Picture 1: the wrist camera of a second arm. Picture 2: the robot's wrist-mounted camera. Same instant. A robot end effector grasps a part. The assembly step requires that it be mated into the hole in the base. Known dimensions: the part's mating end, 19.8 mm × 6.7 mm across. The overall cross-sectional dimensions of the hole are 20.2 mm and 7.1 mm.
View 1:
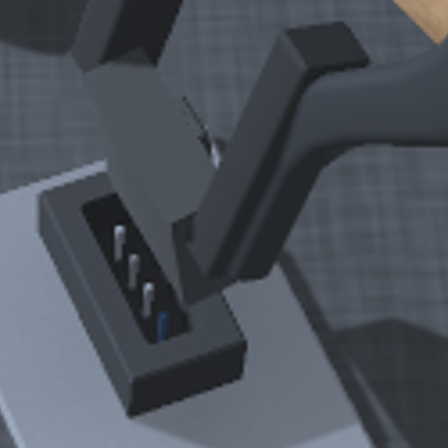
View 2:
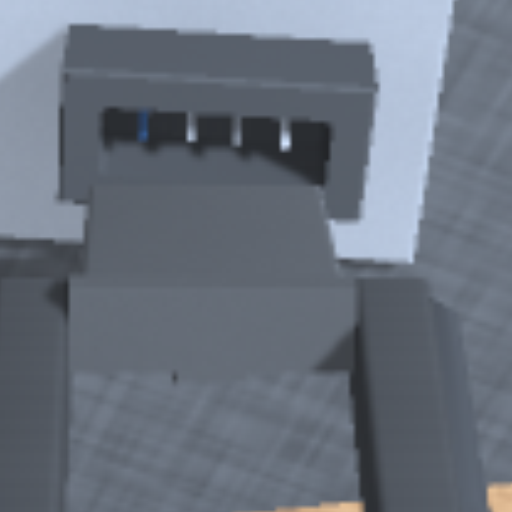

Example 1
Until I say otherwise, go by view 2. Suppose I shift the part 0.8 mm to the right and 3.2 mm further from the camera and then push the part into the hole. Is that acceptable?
No. That move goes the wrong way. Tilt the part's back end 3° to the left and 9° further from the camera, pivoting on its leading end. Turn it 3° clockwise, as seen from its back end. Shift the part 0.8 mm to the right and 3.2 mm nearer to the camera. Then slide it straight in.
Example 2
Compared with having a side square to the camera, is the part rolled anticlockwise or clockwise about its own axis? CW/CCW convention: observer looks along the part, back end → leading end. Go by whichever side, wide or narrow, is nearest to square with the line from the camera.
clockwise
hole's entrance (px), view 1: [141, 264]
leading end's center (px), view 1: [173, 229]
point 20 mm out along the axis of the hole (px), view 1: [150, 161]
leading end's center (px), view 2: [203, 218]
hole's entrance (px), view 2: [214, 148]
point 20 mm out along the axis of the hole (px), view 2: [211, 287]
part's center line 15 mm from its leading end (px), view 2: [210, 305]
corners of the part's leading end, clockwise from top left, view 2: [87, 183], [321, 183], [318, 253], [88, 253]
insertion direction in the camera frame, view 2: [0.04, -0.47, 0.88]
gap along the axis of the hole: 6.2 mm
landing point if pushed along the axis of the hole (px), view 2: [204, 178]
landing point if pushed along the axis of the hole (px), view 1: [169, 259]
